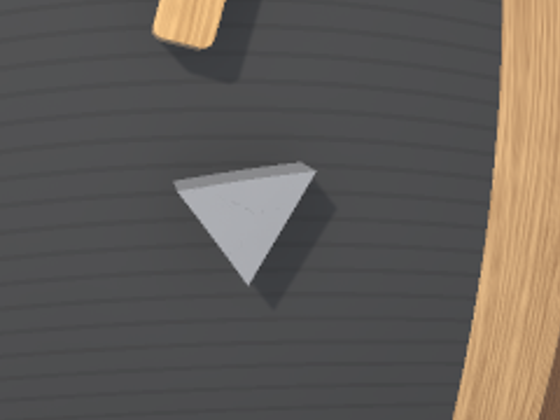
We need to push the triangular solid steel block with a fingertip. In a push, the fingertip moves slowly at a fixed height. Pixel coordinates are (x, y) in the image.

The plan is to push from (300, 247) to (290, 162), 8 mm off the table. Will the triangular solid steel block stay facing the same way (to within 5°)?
No
